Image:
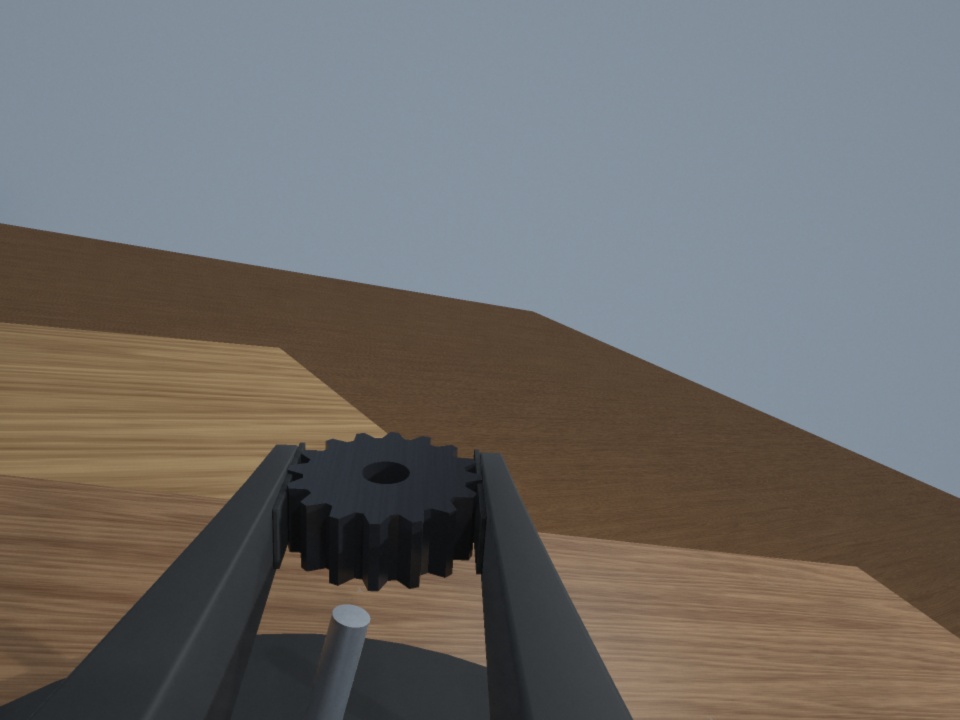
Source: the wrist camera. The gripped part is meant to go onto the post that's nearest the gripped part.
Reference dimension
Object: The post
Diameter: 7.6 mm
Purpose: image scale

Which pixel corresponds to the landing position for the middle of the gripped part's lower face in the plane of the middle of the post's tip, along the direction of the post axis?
(357, 629)

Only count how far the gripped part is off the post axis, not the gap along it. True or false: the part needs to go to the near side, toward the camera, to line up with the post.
False

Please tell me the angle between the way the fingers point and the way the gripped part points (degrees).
90 degrees

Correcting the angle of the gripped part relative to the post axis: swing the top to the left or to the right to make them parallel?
Right

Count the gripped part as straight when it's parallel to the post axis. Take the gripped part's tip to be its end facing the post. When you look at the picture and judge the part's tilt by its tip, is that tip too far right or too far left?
The tip is too far right.

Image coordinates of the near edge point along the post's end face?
(348, 626)

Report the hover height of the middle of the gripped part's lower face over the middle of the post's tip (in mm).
21 mm

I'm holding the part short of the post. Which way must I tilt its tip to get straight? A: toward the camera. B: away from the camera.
A

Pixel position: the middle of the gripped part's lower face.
(383, 533)

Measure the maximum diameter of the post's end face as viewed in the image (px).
39 px

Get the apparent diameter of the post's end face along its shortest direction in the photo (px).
22 px

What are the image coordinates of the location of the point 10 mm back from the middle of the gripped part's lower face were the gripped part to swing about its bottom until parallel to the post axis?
(397, 484)

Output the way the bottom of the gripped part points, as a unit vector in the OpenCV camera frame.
[-0.07, 0.95, 0.31]

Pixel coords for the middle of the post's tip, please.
(351, 615)
